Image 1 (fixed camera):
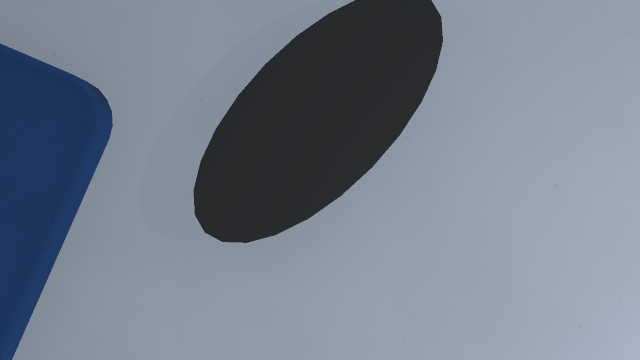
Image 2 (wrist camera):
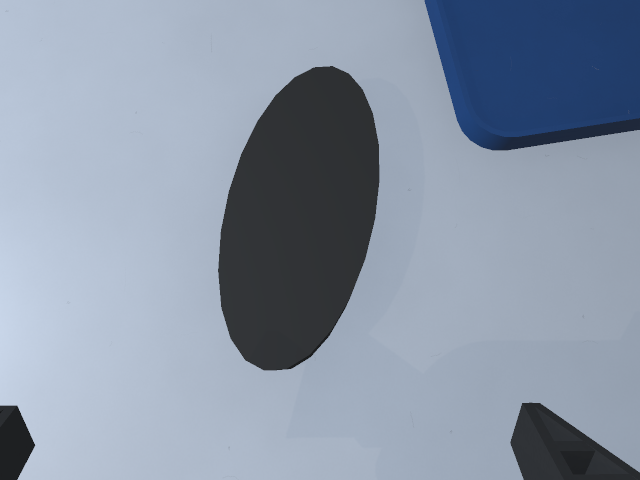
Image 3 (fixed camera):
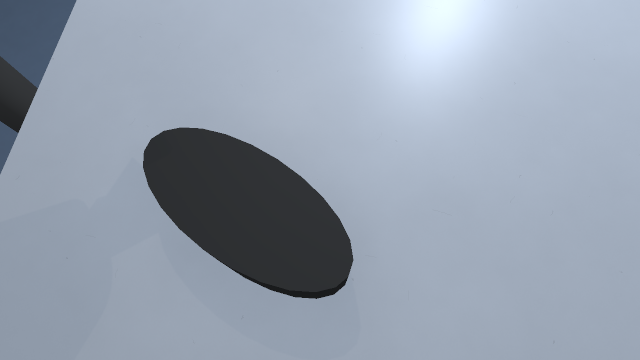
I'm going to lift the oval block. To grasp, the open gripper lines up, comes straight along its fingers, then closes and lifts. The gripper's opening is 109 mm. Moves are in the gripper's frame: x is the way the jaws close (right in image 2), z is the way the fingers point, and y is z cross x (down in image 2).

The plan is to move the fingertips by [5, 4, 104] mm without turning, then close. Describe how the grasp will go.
It's held firmly, and lifts cleanly.
